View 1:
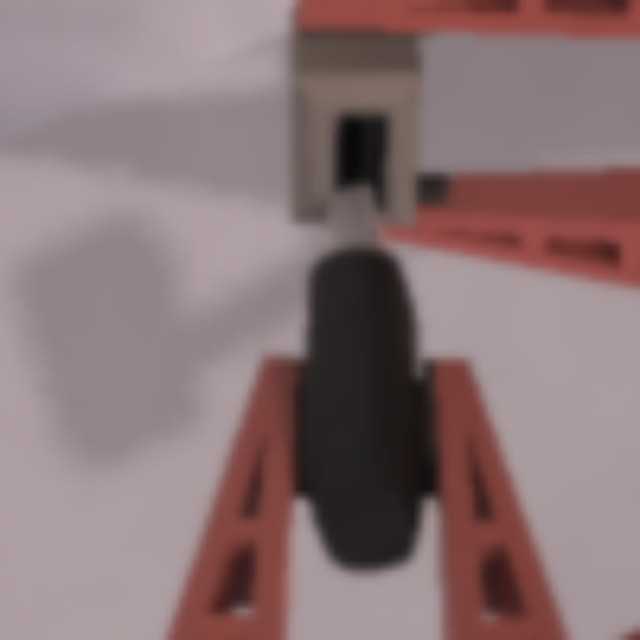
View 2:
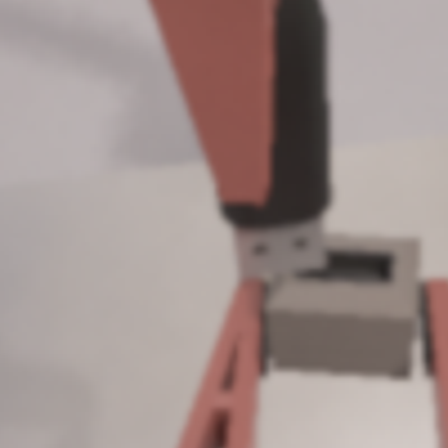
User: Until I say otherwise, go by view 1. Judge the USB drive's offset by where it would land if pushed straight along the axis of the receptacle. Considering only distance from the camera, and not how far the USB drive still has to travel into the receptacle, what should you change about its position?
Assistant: Move it closer to the camera
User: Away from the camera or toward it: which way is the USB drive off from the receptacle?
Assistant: away
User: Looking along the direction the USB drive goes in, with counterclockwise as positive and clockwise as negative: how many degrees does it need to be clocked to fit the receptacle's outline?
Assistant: -15°
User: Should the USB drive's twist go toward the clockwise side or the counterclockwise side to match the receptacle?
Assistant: clockwise
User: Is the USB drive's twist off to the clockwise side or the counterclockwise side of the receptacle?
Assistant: counterclockwise
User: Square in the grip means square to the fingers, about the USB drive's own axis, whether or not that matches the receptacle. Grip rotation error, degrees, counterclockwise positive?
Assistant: +15°
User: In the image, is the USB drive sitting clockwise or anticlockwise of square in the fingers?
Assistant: anticlockwise
